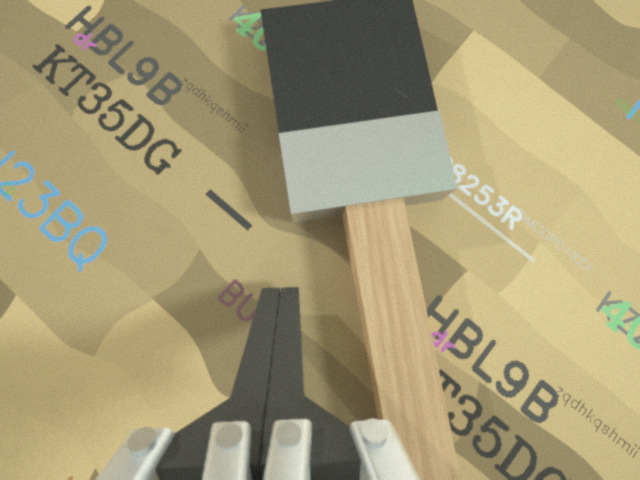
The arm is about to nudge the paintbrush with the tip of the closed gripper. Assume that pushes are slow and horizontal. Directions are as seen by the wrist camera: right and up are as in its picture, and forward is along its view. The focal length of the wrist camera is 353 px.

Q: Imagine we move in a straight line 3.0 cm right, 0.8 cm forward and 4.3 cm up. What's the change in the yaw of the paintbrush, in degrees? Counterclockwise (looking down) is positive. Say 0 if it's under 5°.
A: 0
